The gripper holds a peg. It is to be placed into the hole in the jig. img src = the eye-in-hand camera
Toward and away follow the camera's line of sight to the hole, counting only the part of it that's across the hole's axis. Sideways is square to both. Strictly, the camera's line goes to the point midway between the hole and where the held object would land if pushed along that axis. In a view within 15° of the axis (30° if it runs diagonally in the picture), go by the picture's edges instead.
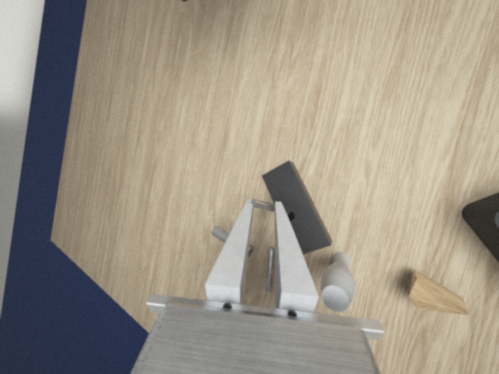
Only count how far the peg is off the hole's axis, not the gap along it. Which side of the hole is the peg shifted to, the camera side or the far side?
The camera side, 2.4 mm.
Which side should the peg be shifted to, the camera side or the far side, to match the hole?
The far side, 2.4 mm.
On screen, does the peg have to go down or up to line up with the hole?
Down
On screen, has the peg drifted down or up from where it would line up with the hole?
Up
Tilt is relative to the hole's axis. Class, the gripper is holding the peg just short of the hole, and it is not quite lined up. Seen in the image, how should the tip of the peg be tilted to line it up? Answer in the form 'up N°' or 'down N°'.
up 20°
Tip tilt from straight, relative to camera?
19° toward the camera.
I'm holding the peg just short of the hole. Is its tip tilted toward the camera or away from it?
Toward the camera.
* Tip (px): (290, 211)
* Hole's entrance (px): (289, 215)
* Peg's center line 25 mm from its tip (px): (274, 208)
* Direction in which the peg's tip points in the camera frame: [0.78, 0.24, 0.58]
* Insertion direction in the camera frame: [0.48, 0.05, 0.87]
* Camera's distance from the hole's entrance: 23.1 cm
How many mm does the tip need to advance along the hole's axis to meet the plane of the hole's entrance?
Can't tell exactly at this size: about 0 to 19 mm. A closer look would help.
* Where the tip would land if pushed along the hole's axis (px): (290, 211)
